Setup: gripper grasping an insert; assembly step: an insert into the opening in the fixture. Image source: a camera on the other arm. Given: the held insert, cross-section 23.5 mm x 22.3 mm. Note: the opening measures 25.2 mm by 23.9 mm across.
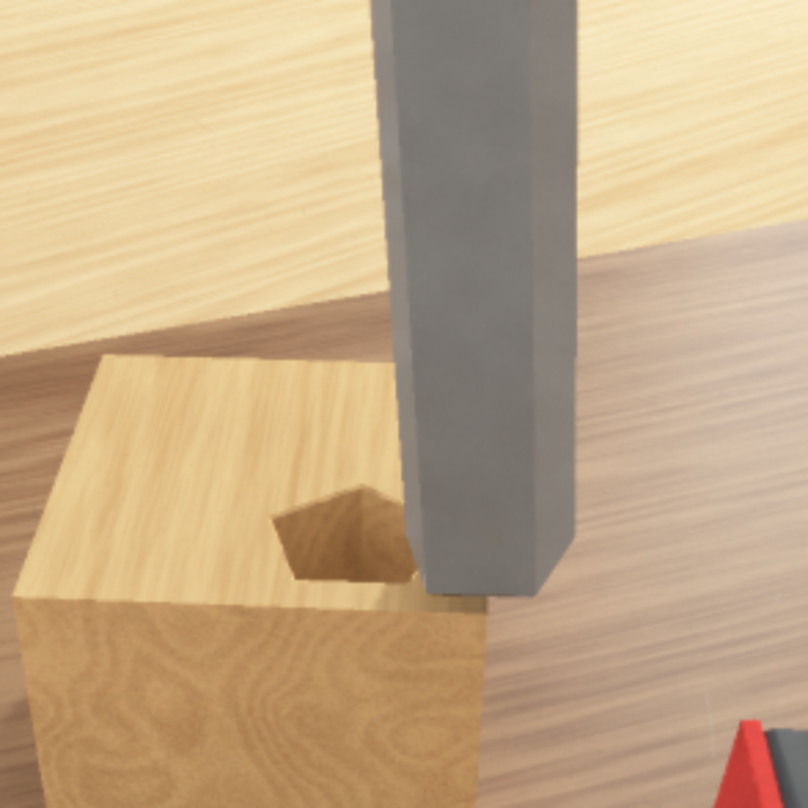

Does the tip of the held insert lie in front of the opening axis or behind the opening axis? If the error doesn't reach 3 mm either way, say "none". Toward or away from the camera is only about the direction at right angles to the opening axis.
In front
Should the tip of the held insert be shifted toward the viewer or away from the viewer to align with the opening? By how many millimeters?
Away, 8.9 mm
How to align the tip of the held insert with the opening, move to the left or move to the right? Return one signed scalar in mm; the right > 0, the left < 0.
-18.5
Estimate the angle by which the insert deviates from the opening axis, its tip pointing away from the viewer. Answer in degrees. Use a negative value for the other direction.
-0.2
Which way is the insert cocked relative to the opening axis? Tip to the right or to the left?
Right
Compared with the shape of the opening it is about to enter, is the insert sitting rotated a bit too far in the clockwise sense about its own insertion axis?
Yes
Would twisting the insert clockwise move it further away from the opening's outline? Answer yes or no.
Yes
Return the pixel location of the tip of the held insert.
(487, 558)
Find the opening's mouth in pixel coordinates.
(356, 535)
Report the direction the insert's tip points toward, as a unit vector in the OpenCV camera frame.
[0.08, 0.78, 0.62]
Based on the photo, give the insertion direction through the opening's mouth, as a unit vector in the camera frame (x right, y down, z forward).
[0.01, 0.78, 0.62]
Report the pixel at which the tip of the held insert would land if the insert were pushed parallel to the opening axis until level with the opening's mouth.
(486, 575)
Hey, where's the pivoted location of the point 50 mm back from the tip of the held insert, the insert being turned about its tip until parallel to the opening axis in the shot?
(507, 213)
